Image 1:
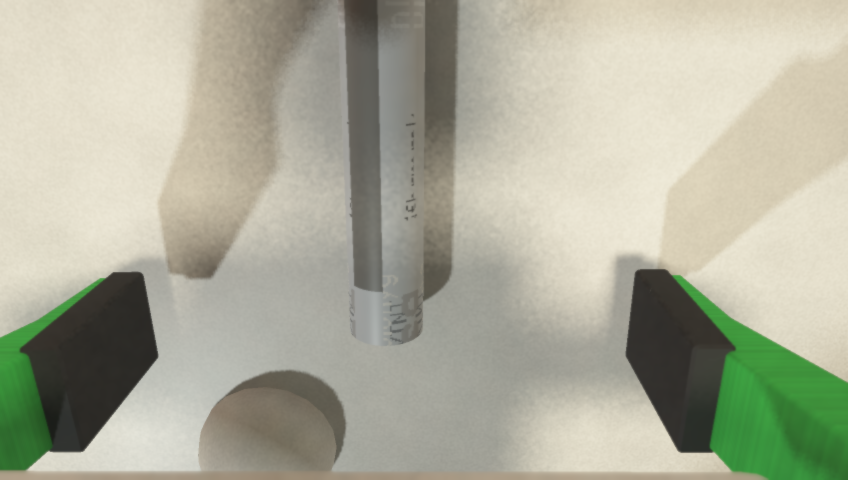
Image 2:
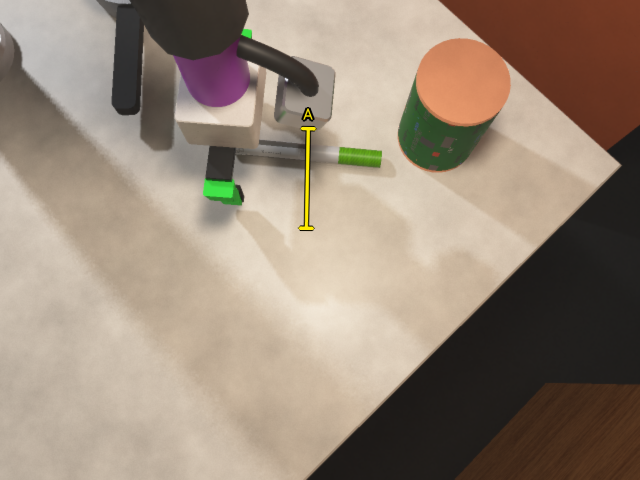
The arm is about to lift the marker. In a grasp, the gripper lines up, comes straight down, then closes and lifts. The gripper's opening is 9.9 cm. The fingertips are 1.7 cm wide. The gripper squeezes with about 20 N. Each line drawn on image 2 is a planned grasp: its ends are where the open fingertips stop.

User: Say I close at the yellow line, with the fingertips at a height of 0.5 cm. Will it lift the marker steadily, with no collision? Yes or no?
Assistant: Yes
